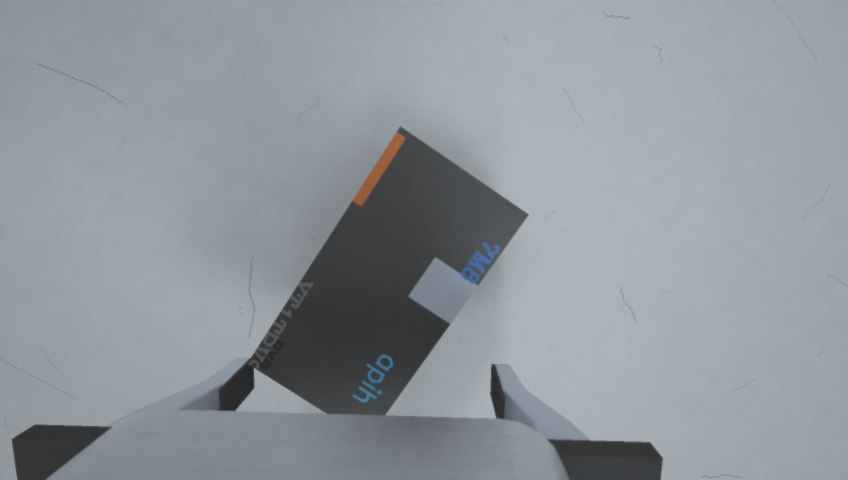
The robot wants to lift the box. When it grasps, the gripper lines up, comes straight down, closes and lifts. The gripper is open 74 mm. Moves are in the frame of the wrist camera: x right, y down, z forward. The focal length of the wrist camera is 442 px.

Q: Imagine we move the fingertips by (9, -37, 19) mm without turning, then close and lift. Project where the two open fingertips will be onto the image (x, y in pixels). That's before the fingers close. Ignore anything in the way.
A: (301, 254) and (509, 258)

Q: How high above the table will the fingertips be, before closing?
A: 20 mm

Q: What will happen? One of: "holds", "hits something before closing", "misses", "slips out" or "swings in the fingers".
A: holds

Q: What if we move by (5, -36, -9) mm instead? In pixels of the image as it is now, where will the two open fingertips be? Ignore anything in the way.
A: (258, 258) and (512, 263)

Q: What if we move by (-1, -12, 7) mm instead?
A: (258, 330) and (482, 336)

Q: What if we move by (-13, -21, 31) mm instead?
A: (251, 293) and (444, 297)

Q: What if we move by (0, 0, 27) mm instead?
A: (281, 351) and (479, 356)

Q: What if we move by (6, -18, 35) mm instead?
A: (303, 301) and (492, 305)

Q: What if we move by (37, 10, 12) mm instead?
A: (375, 391) and (593, 396)

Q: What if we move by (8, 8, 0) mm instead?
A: (278, 396) and (515, 403)
